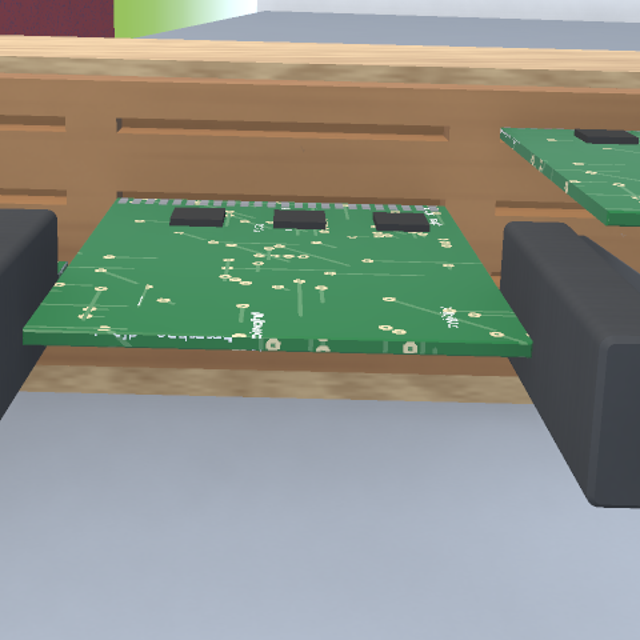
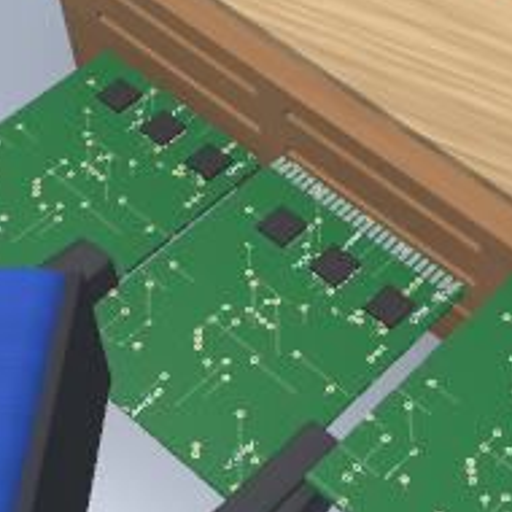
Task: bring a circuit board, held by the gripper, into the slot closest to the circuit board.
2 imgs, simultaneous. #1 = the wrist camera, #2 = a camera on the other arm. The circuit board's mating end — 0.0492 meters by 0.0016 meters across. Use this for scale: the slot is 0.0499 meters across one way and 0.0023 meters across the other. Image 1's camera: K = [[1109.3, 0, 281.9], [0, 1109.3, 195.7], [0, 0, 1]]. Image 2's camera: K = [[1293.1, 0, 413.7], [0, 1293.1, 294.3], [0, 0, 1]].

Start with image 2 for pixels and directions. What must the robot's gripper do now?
It's lined up and straight, so slide it straight in.
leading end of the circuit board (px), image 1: (281, 206)
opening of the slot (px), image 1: (281, 202)
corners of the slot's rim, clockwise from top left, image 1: (116, 191), (445, 199), (444, 214), (116, 206)
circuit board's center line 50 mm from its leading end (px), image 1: (278, 307)
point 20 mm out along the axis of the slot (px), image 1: (280, 234)
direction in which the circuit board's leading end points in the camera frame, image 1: [0.00, -0.21, 0.98]
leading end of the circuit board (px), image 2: (372, 220)
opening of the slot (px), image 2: (377, 214)
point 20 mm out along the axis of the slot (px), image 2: (308, 275)
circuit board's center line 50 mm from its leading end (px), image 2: (187, 383)
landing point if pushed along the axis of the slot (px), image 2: (377, 215)
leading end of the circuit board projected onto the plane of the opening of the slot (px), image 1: (281, 204)
